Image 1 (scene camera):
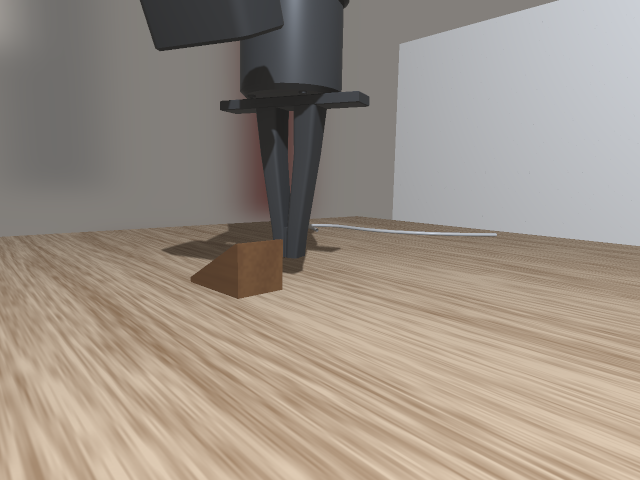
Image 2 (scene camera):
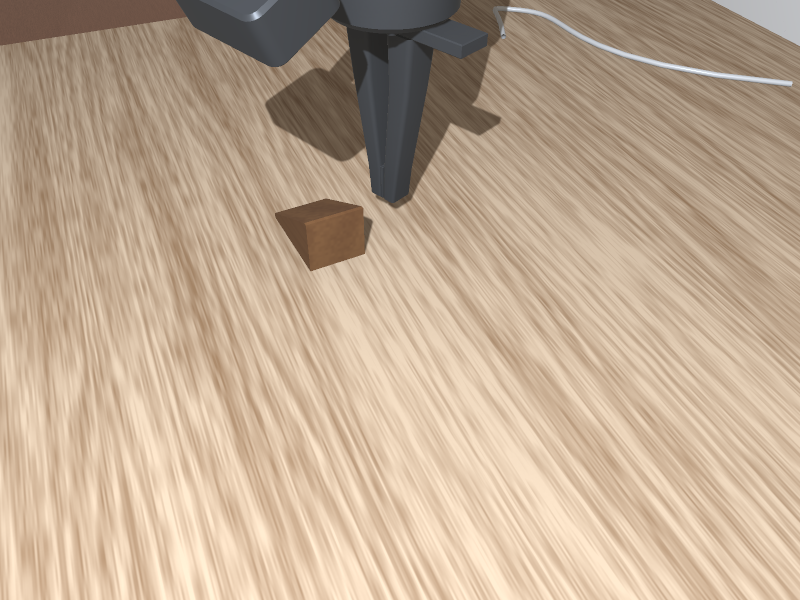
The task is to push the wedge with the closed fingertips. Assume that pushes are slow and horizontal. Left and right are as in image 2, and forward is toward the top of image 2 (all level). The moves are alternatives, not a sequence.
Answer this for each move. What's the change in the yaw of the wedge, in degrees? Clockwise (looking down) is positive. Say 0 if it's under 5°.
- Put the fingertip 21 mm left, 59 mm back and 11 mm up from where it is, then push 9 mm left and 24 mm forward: 0
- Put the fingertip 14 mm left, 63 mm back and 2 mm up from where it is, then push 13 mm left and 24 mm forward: 0
